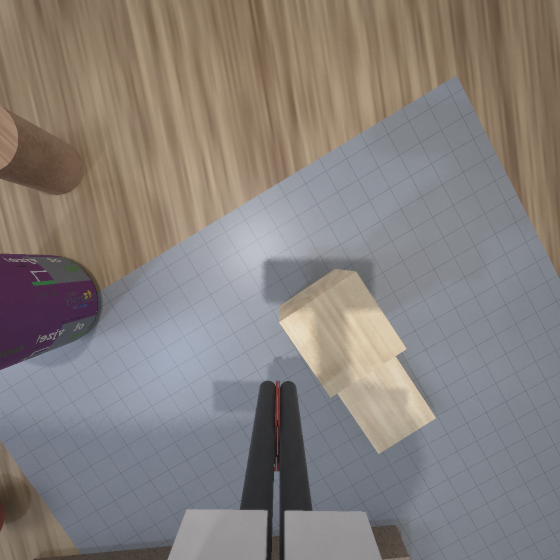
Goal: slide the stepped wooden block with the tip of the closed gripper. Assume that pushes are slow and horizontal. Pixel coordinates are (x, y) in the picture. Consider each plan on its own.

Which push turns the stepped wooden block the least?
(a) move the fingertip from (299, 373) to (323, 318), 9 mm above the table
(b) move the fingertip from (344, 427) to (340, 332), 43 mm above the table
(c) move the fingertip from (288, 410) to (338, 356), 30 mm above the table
(c)
